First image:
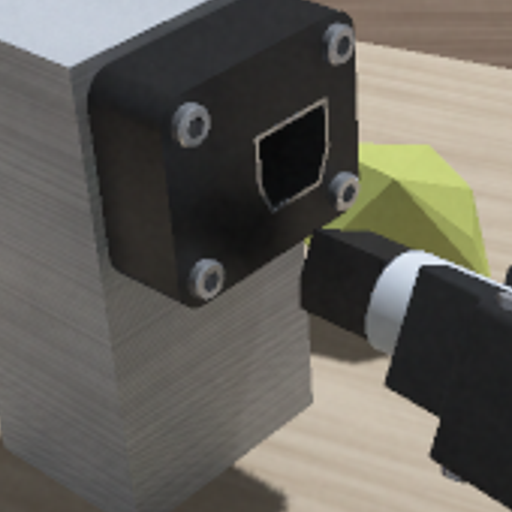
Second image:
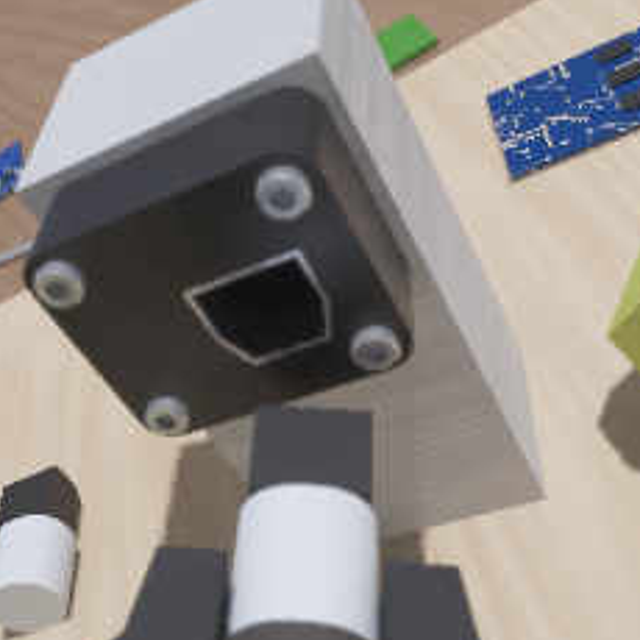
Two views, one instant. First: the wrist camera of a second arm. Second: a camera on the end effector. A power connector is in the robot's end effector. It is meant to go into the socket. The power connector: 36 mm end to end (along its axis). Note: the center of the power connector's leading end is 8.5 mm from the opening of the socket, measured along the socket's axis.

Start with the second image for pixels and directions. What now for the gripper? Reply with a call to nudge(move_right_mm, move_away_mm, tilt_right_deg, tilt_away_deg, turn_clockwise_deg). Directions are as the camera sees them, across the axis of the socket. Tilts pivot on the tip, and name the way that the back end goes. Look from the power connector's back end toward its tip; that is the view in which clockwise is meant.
nudge(-8.1, -16.7, 0, 0, -28)
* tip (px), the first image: (330,268)
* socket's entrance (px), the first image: (293,158)
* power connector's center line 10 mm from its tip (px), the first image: (374,288)
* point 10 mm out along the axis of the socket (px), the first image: (338,176)
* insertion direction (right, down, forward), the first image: [-0.75, -0.35, 0.56]
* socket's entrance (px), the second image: (266,313)
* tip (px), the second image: (312,441)
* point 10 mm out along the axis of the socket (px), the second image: (261,360)
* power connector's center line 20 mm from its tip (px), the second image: (306,551)
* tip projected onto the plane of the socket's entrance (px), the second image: (314,400)
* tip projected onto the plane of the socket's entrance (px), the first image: (294,252)
